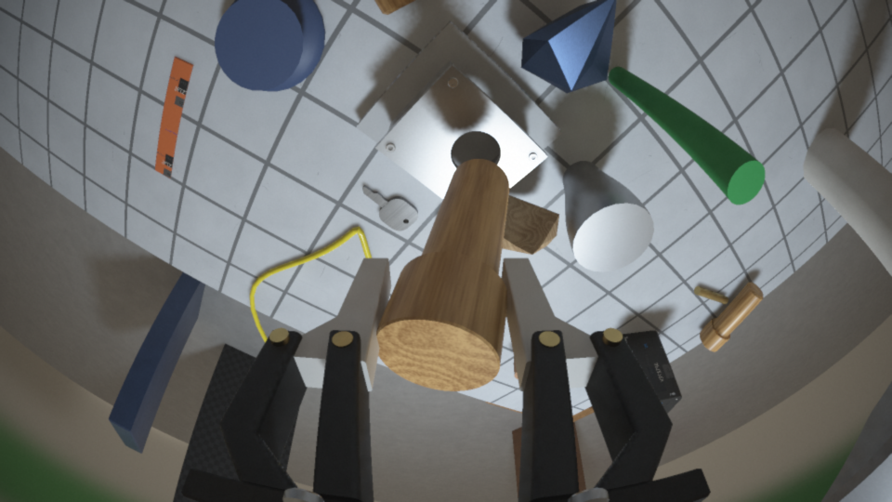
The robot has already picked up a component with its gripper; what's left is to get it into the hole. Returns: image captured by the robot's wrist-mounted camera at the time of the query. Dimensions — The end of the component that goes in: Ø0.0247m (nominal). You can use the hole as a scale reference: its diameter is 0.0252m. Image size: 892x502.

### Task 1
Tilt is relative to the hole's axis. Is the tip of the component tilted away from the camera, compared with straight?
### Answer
Yes

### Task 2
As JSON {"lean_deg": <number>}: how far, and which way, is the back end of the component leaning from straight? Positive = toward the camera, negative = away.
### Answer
{"lean_deg": 3}

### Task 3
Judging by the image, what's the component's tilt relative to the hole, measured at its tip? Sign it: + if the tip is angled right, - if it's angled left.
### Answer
11°

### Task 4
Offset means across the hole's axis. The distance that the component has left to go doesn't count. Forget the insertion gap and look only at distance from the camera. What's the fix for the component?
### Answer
Move it away from the camera.

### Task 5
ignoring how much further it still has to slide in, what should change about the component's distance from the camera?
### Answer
make it farther
